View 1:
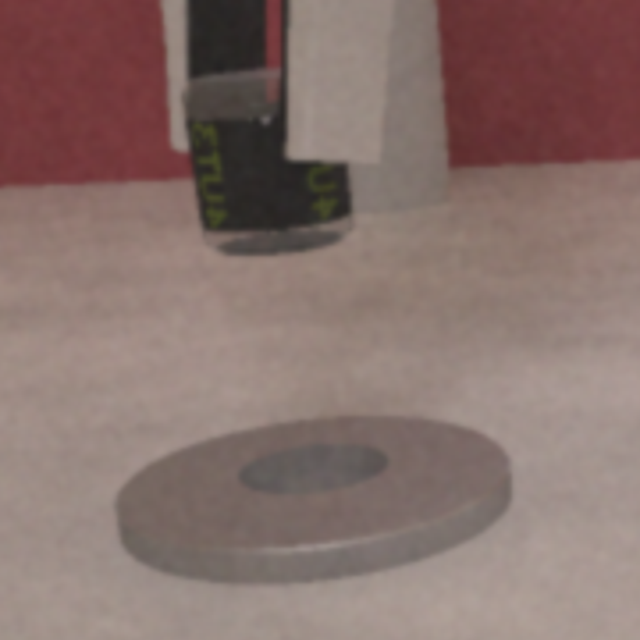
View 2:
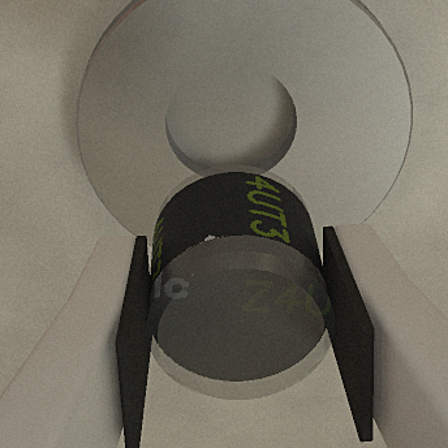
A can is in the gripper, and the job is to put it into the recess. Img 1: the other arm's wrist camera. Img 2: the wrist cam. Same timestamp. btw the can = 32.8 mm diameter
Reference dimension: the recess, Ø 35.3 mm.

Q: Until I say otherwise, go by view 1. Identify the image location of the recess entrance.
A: (313, 467)
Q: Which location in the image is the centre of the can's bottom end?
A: (280, 242)
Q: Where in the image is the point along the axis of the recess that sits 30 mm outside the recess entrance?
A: (297, 339)
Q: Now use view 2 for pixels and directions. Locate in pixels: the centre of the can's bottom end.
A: (232, 228)
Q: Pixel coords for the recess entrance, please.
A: (231, 124)
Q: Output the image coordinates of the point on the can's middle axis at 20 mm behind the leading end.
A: (237, 287)
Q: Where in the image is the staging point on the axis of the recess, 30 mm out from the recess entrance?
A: (236, 179)
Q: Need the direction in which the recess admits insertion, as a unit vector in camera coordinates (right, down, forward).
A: [-0.03, -0.45, 0.89]
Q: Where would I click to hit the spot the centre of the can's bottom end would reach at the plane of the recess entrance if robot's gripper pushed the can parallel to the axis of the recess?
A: (224, 124)
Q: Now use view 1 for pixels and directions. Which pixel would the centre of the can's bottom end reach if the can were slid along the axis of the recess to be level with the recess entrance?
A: (309, 466)
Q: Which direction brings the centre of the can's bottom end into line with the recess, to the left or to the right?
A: Right
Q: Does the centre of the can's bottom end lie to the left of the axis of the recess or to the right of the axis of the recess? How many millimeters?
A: Left, 0.9 mm
